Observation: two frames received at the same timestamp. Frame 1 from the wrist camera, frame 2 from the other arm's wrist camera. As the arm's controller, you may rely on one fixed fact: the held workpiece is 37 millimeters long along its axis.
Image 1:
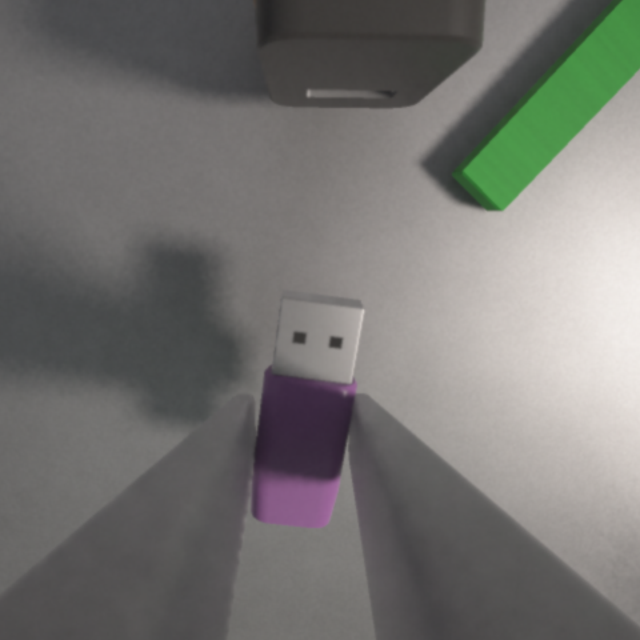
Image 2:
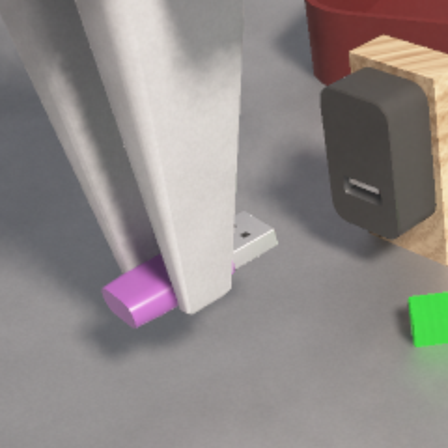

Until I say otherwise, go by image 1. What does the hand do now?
Tilt the held workpiece's back end 8° right and 4° toward the camera, pivoting on its tip. Move the held workpiece 3.6 mm right and 3.3 mm away from the camera. Then slide it straight in.
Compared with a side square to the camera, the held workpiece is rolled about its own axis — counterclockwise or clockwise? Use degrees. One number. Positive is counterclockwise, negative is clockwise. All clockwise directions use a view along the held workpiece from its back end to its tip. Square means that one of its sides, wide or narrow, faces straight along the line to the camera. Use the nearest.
-4
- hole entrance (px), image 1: [351, 94]
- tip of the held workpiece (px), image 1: [323, 298]
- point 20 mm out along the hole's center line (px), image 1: [348, 238]
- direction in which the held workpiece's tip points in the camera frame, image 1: [0.14, -0.95, -0.28]
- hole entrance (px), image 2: [362, 190]
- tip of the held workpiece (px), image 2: [261, 227]
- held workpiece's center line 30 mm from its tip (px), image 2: [146, 292]
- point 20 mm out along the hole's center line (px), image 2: [301, 227]
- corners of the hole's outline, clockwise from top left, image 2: [343, 174], [380, 189], [382, 207], [345, 192]
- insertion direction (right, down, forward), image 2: [0.62, -0.43, 0.66]
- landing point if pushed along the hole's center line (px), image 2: [350, 175]
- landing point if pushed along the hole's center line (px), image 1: [325, 89]
